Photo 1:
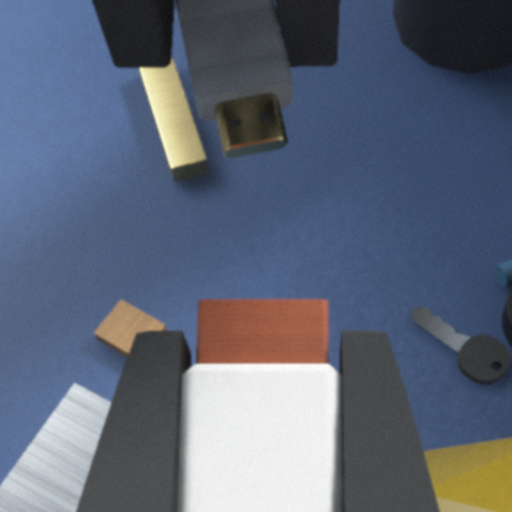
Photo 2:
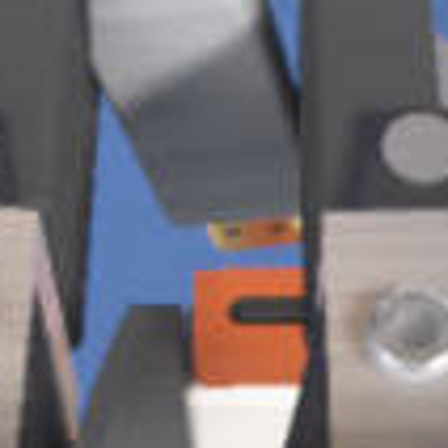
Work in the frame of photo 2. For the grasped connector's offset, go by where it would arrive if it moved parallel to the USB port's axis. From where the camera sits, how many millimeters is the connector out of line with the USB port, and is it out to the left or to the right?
1.1 mm, to the left
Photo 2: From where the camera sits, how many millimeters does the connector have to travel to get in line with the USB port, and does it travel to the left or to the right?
1.1 mm, to the right
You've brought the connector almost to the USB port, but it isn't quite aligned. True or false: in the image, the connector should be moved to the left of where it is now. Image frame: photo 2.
False
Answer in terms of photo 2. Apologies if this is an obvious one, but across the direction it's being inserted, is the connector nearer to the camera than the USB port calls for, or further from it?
nearer
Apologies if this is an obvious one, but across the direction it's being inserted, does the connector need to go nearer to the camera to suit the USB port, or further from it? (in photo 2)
further
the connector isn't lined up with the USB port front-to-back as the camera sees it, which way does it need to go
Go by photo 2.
back, away from the camera
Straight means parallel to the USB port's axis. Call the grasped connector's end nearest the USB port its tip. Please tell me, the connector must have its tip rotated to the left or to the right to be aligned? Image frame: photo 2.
To the left.
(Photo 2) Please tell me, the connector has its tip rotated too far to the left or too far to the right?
Too far to the right.
